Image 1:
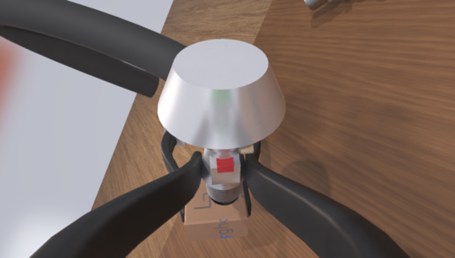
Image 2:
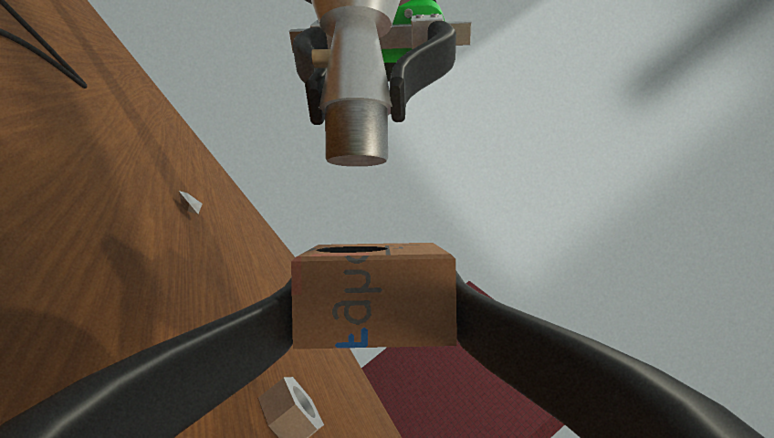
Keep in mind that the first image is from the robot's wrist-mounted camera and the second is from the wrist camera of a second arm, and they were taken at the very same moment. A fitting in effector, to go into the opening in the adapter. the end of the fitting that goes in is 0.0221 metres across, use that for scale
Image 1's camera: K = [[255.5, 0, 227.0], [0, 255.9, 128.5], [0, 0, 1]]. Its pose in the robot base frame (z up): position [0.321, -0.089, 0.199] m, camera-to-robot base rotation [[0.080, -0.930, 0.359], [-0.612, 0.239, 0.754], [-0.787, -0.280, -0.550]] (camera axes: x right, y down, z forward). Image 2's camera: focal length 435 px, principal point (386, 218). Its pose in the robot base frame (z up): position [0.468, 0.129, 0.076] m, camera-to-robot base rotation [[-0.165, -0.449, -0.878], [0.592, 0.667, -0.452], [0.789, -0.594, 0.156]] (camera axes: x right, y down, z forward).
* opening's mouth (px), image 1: (224, 192)
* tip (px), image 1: (224, 187)
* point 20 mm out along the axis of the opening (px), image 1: (223, 175)
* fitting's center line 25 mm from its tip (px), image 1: (223, 162)
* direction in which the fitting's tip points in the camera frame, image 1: [0.01, 0.70, 0.71]
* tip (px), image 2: (356, 161)
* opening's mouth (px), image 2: (352, 249)
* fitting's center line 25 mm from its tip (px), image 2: (356, 91)
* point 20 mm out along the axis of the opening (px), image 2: (351, 185)
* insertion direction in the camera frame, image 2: [0.02, 1.00, 0.02]
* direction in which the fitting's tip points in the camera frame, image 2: [0.01, 1.00, -0.06]
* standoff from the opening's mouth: 29.5 mm
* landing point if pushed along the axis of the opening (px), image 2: (358, 244)
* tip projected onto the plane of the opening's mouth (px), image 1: (224, 212)

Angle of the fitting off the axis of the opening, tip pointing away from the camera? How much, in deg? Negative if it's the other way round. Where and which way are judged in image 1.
5

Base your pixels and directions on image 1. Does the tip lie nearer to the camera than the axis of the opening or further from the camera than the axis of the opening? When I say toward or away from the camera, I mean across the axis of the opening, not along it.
nearer

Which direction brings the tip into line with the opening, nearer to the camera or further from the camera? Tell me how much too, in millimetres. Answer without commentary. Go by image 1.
17.1 mm further

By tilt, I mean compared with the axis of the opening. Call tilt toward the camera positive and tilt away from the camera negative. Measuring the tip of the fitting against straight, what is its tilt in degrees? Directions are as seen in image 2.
+5°

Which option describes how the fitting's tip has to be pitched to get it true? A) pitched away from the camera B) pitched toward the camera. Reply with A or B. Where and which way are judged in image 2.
A
